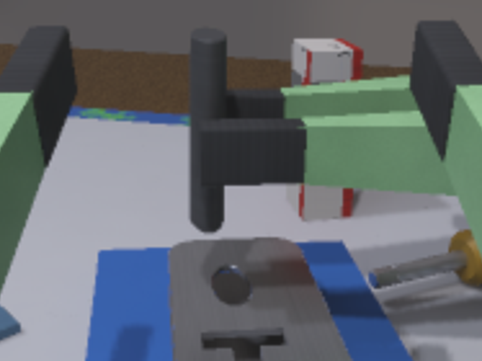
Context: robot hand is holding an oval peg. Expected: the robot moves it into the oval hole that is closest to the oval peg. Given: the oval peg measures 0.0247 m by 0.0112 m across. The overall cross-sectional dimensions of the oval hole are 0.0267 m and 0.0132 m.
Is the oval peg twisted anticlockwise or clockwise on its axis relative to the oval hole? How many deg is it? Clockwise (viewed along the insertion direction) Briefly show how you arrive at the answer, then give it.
Across its lower end, its midline runs from (191, 218) to (221, 217)
Matched to the oval hole, that would run from (191, 218) to (221, 217)
So it's rolled about 0°
So: 0°
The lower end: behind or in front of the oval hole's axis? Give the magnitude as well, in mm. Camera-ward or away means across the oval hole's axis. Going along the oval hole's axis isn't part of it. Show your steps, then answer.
Lower end at (206, 218), oval hole at (231, 284)
Gap along the axis ≈ 27.7 mm
Pushed straight in, it lands at (205, 293)
Its miss has a component of 9.1 px toward the viewer
Scale that way ≈ 1.53 px/mm
Offset = 9.1 / 1.53 = 5.9 mm
So: In front, 5.9 mm
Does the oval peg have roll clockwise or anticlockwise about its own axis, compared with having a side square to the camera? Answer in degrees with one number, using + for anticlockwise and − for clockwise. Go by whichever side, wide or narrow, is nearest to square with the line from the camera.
+5
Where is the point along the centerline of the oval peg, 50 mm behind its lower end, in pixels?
(208, 69)
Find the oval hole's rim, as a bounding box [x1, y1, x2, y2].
[212, 265, 250, 304]
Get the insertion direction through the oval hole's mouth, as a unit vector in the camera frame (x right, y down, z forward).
[-0.02, 0.96, 0.27]
